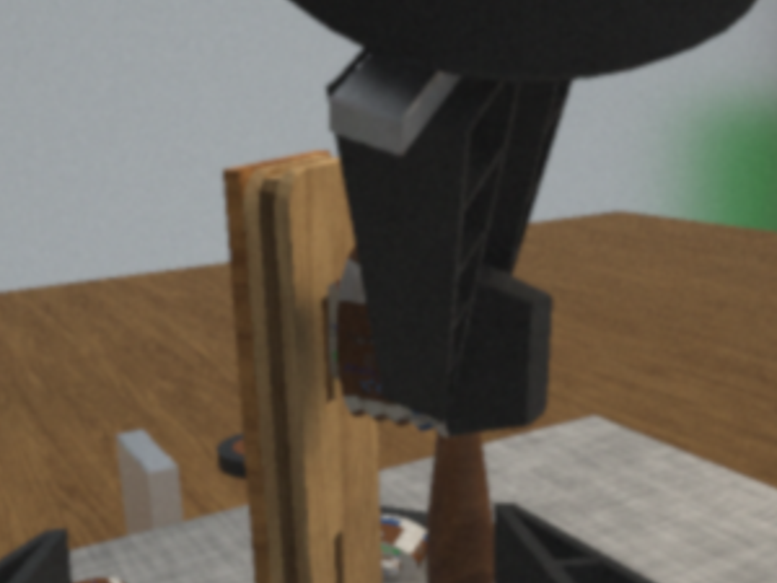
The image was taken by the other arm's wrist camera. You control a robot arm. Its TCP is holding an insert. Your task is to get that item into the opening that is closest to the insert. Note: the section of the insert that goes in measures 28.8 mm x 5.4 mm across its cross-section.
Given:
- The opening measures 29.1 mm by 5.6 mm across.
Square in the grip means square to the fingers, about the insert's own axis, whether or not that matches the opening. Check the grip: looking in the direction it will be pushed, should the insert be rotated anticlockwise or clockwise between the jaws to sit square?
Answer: It should be rotated anticlockwise between the jaws.
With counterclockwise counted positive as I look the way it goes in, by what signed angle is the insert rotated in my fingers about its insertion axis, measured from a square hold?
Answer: -28°
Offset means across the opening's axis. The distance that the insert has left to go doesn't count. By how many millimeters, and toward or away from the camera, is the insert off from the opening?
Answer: 7.3 mm toward the camera.
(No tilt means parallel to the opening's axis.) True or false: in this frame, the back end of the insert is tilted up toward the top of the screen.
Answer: False
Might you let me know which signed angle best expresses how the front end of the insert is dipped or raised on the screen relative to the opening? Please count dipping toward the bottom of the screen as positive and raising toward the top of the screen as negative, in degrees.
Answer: -5°
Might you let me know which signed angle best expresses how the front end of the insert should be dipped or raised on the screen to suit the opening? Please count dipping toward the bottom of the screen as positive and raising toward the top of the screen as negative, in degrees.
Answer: +5°
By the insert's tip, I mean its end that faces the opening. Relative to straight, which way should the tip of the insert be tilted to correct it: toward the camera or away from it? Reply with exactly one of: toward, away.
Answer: toward
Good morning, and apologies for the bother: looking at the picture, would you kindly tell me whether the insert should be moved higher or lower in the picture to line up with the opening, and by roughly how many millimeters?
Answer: Lower, by 6.4 mm
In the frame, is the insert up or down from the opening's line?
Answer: It's up from the line in the frame.
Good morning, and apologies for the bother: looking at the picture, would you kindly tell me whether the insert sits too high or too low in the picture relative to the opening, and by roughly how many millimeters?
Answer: Too high, by 6.4 mm
